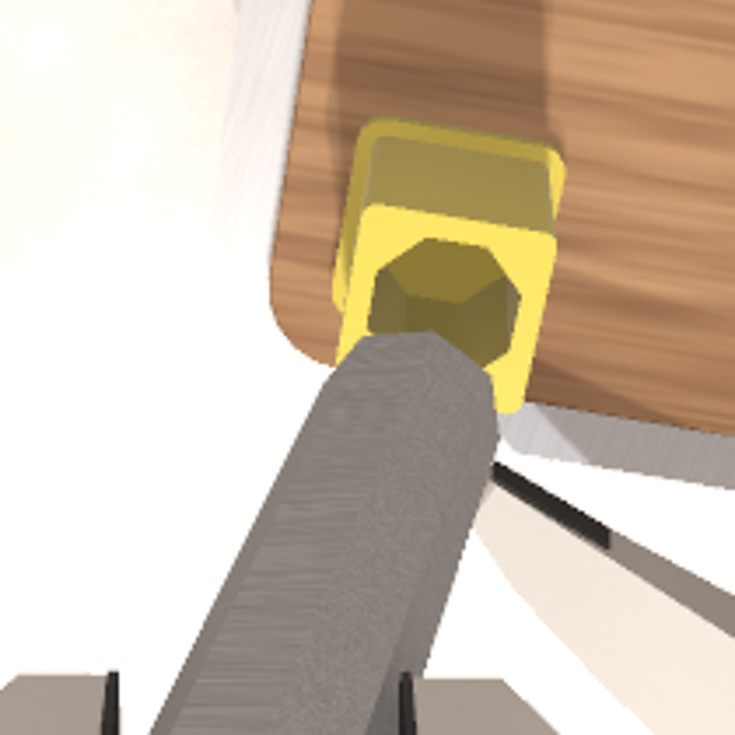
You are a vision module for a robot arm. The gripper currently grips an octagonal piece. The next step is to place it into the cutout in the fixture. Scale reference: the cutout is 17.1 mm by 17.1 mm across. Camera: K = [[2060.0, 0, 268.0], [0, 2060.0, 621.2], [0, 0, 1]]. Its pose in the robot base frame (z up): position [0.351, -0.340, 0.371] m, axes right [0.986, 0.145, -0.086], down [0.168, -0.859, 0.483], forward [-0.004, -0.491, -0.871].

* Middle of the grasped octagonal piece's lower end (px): (410, 412)
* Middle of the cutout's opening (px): (443, 311)
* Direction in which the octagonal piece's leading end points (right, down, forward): [0.24, -0.54, 0.80]
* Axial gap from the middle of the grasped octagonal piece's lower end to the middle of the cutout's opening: 53.6 mm
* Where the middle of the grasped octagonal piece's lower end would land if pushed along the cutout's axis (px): (422, 227)
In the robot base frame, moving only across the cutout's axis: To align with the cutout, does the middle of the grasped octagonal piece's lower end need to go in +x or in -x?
+x
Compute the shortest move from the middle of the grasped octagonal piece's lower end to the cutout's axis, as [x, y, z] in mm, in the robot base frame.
[4.2, -9.6, 0.0]
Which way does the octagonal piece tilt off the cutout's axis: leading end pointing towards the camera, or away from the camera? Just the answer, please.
Towards
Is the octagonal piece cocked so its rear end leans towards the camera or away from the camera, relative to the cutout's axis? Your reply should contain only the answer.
Away
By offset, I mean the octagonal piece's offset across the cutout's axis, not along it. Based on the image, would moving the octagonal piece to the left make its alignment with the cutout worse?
Yes
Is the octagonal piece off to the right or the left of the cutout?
It's off to the left.
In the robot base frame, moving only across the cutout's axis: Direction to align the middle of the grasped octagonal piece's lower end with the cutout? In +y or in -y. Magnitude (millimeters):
9.6 mm -y
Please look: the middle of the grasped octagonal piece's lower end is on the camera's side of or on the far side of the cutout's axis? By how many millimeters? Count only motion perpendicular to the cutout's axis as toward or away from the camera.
10.0 mm to the camera's side
